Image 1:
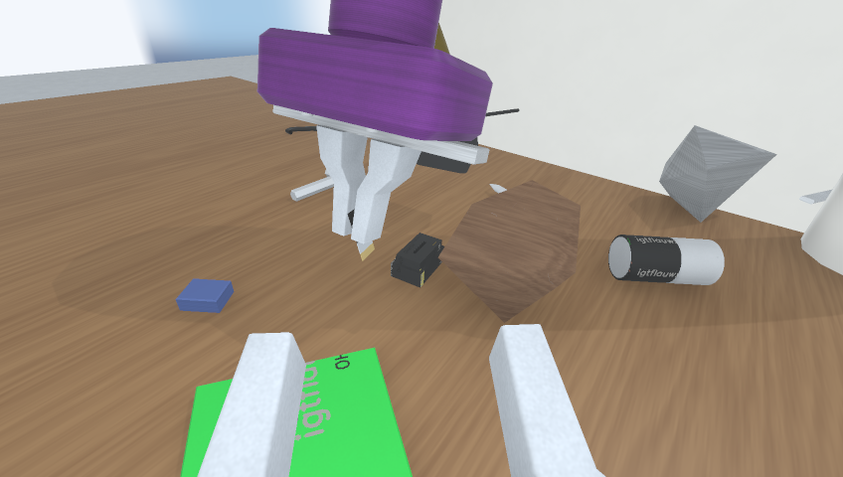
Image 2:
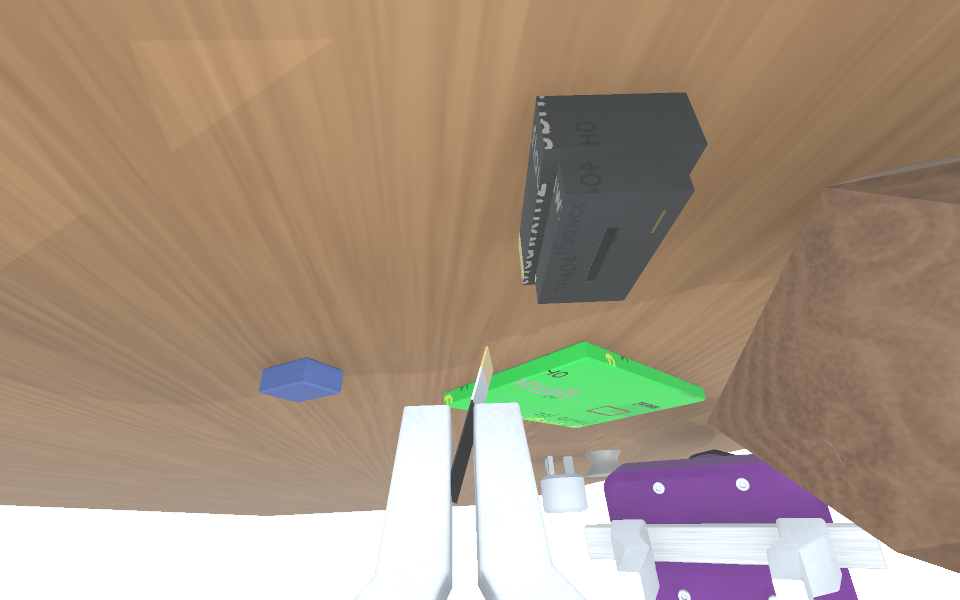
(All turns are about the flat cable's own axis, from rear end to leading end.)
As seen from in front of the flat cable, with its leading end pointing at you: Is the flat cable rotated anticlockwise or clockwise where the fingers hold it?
Clockwise
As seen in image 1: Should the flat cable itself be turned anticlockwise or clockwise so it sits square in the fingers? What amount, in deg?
Clockwise, 8 degrees
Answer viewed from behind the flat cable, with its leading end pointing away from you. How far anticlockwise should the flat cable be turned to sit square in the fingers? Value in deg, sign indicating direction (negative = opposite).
-8
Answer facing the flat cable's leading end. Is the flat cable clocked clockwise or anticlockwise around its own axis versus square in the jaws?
Clockwise
